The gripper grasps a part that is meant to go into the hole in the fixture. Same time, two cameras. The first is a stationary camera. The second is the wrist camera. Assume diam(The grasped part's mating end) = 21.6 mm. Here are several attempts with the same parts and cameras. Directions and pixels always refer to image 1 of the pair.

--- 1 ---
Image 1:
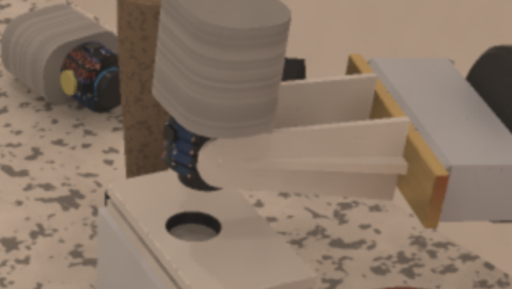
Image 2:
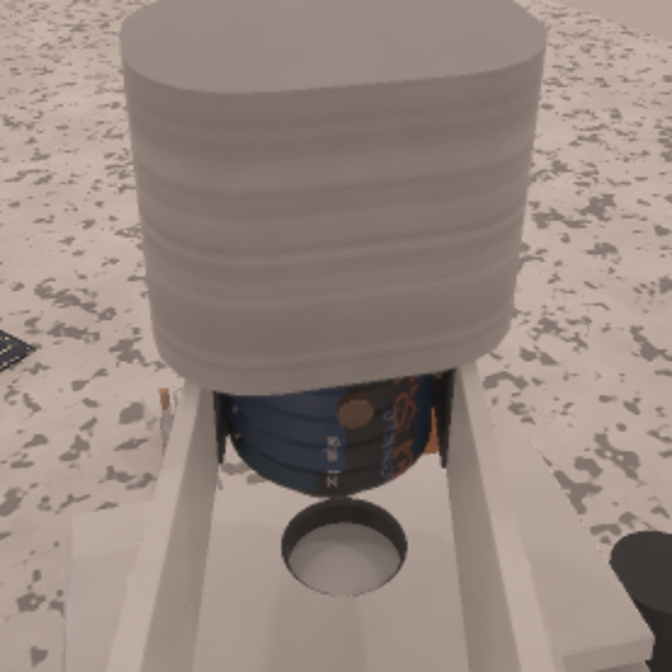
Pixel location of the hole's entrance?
(193, 226)

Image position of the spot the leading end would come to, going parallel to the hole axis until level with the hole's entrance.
(200, 228)

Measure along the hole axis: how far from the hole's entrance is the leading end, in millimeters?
24.2 mm

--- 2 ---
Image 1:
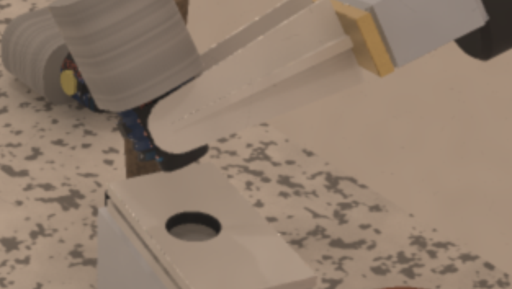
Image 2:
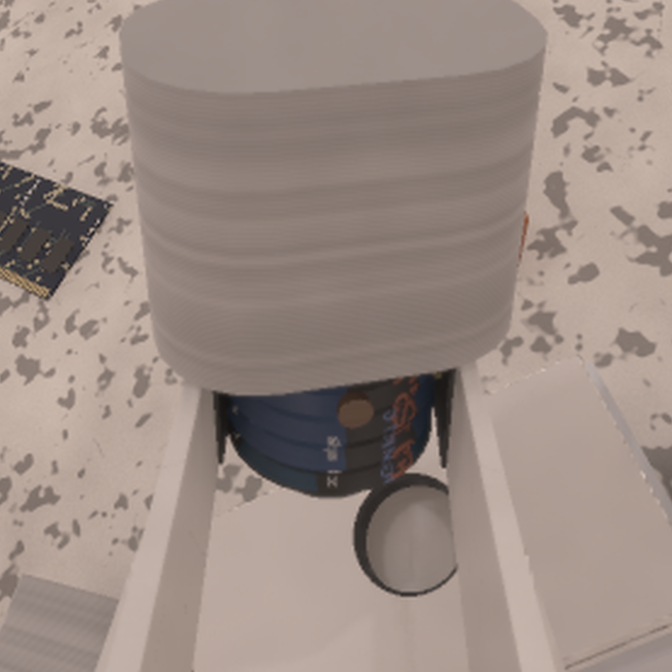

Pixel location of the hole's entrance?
(193, 226)

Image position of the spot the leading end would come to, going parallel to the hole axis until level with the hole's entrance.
(182, 232)

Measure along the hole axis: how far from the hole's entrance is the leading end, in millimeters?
35.0 mm

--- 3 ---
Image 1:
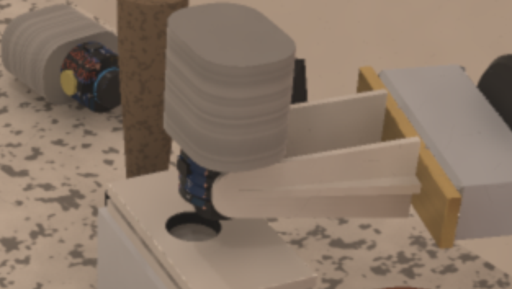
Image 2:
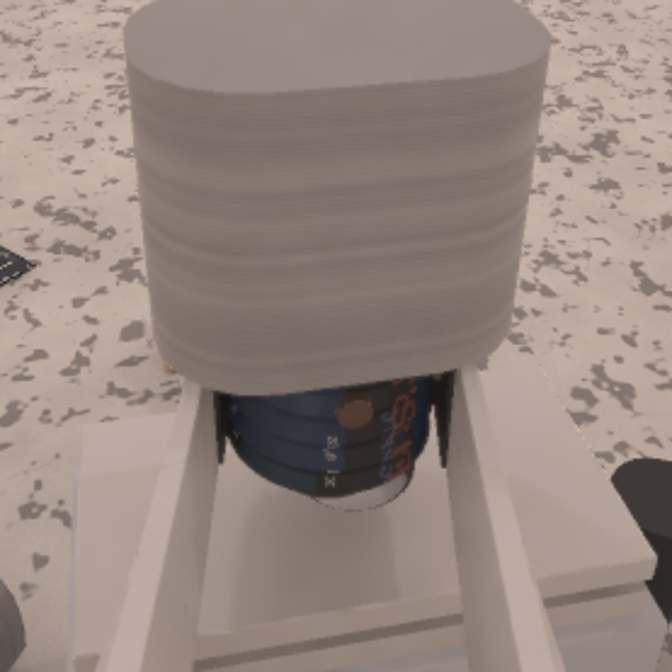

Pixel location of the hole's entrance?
(193, 226)

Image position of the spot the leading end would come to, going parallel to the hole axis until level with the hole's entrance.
(217, 230)

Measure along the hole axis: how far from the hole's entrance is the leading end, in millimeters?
11.4 mm

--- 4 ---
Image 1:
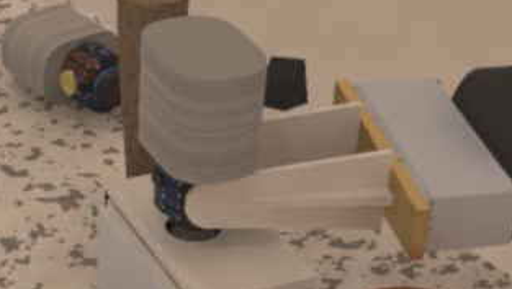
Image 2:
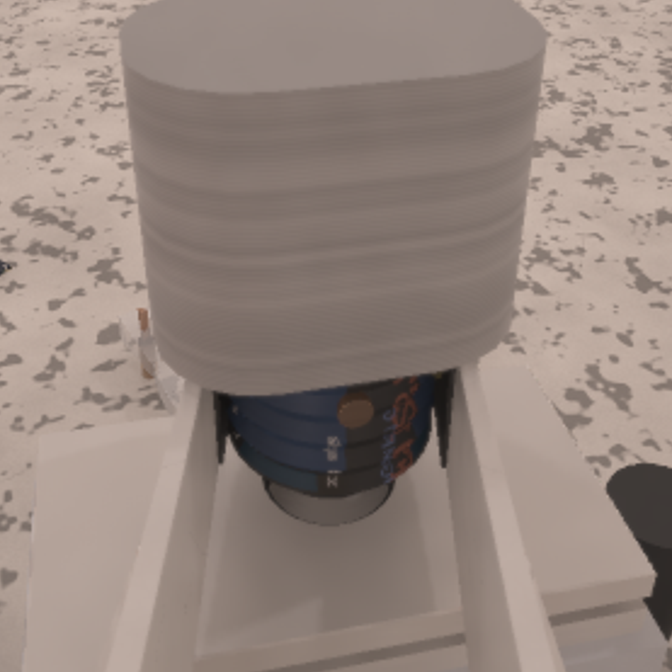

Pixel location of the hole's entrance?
(193, 226)

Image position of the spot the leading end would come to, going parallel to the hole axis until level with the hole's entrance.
(193, 226)

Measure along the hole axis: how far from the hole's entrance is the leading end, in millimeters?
4.4 mm
